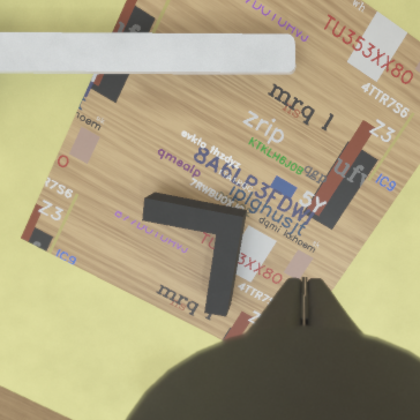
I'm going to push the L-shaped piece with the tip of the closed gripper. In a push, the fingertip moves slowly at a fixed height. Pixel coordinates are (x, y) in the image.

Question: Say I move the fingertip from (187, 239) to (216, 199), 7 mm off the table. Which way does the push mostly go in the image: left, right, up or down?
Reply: up

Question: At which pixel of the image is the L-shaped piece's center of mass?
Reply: (210, 242)

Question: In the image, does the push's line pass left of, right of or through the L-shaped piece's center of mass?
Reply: Left of it

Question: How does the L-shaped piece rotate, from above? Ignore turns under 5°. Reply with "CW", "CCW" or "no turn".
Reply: CW
